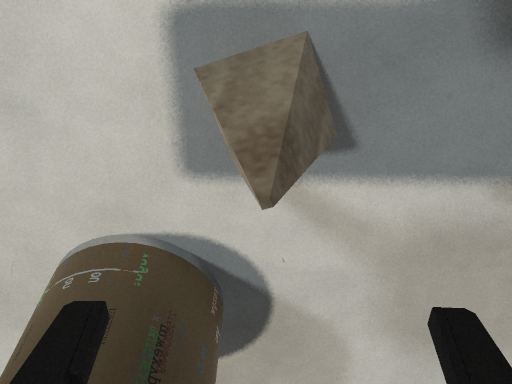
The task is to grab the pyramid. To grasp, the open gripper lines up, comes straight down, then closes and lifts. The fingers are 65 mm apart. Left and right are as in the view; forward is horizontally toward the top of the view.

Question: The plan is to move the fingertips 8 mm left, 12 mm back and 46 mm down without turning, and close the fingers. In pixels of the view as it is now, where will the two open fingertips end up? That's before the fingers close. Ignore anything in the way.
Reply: [131, 218] and [353, 221]

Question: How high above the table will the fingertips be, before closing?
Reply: 36 mm

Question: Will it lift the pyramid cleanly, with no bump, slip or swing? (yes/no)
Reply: no
